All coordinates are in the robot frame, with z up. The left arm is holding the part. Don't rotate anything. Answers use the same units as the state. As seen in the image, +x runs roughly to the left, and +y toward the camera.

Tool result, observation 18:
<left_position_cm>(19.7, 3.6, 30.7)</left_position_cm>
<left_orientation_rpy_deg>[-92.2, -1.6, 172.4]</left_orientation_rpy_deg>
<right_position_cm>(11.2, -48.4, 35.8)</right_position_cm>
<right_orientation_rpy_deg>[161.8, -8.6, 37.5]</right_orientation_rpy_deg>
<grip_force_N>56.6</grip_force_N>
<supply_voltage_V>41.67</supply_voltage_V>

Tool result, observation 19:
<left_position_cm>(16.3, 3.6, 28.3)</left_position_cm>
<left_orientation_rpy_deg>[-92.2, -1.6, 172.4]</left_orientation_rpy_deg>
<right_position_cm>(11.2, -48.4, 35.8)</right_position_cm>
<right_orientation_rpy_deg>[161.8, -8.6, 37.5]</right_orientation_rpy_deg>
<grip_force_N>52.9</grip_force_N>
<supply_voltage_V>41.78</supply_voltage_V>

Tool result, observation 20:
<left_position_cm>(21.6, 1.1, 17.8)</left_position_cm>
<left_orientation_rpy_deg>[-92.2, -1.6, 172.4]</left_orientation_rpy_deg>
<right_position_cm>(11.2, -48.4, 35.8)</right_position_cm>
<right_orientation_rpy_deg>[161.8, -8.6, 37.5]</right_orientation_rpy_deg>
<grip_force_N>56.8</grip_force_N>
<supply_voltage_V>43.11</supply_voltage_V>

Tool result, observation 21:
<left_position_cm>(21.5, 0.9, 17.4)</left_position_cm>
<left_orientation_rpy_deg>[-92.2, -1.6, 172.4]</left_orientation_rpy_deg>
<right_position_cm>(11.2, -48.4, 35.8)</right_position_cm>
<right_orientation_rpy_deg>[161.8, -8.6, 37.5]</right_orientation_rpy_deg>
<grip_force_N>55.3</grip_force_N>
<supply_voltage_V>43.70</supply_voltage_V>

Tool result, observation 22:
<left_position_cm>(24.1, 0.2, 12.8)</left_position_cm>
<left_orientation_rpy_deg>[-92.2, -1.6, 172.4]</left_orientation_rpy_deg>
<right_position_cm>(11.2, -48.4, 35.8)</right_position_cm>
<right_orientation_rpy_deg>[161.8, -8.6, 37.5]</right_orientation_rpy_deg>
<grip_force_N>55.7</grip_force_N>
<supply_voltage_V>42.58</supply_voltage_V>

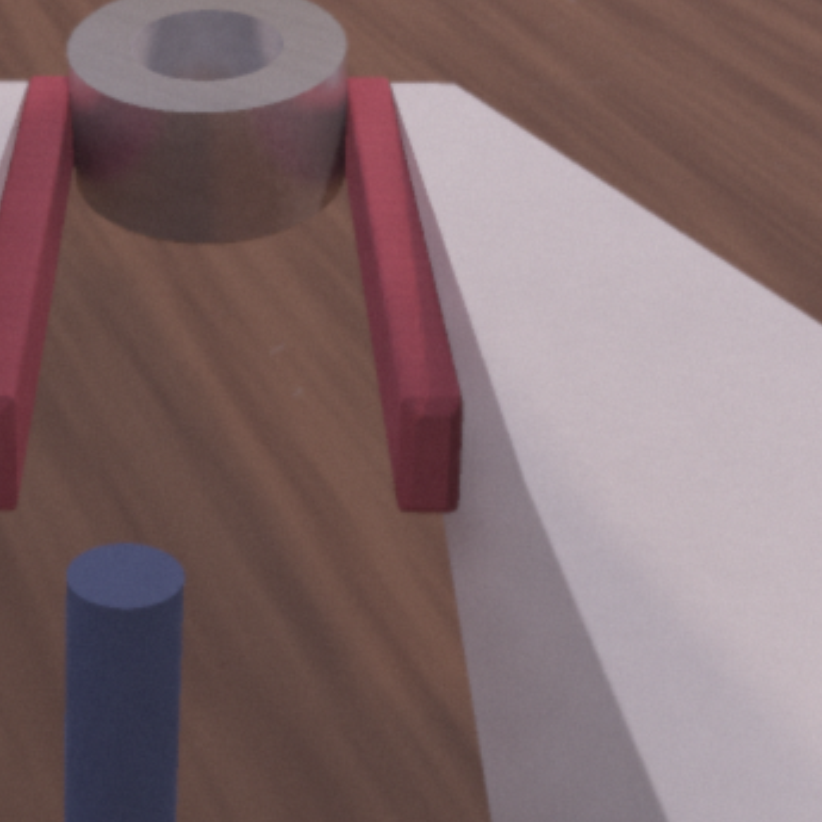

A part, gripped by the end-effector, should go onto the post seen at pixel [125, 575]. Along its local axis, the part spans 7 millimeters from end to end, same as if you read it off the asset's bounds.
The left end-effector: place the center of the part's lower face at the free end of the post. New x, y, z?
(24.4, -0.6, 9.9)
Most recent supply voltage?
42.58 V
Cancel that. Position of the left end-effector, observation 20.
(21.6, 1.1, 17.8)
